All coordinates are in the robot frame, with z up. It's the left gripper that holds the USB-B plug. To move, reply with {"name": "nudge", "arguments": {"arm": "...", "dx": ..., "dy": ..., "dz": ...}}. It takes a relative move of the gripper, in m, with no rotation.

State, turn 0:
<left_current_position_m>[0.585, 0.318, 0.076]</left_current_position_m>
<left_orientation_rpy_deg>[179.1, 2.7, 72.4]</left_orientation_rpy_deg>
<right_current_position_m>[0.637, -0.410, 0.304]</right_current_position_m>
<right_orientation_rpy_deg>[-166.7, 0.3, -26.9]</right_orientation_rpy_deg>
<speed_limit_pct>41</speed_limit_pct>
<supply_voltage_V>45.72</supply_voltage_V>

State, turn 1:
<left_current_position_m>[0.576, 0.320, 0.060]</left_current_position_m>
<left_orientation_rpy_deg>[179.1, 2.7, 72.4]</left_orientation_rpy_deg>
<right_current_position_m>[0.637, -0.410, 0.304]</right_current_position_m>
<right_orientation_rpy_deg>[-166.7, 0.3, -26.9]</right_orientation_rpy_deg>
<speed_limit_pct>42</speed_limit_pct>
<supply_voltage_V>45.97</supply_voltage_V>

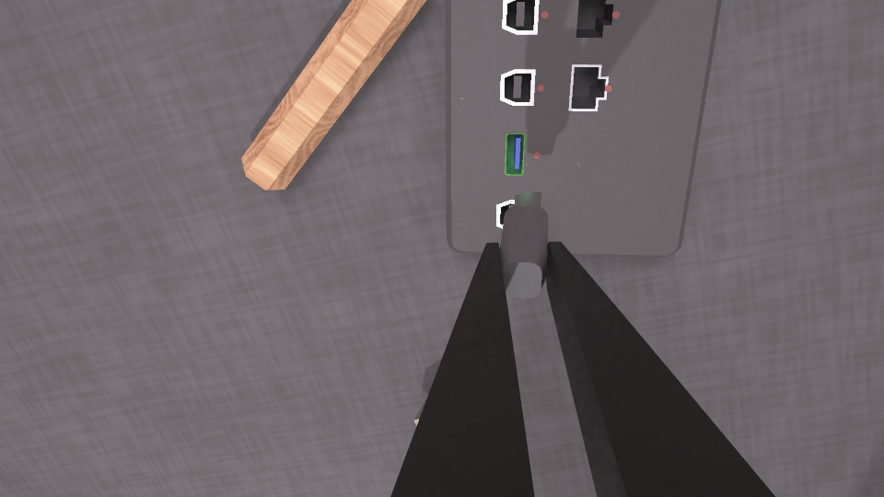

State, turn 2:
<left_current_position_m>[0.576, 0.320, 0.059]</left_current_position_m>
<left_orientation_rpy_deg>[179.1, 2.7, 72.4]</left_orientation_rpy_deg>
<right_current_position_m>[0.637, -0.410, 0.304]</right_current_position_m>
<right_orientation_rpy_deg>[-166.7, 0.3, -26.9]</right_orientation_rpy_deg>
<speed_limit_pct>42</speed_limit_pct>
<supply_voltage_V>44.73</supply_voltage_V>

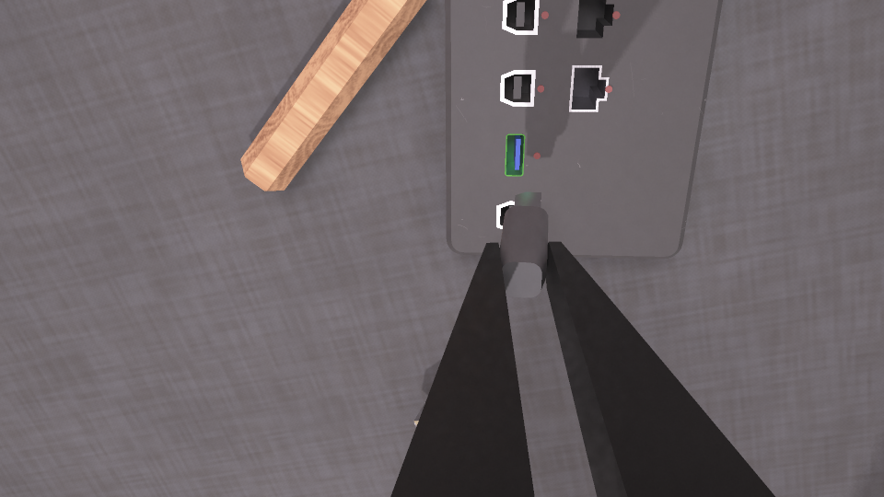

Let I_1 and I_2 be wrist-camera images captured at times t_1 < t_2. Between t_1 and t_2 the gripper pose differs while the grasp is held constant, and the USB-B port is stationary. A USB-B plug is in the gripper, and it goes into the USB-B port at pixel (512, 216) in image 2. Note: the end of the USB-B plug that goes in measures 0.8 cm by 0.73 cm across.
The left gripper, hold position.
{"name": "nudge", "arguments": {"arm": "left", "dx": 0.000, "dy": 0.000, "dz": 0.000}}

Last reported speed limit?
42%
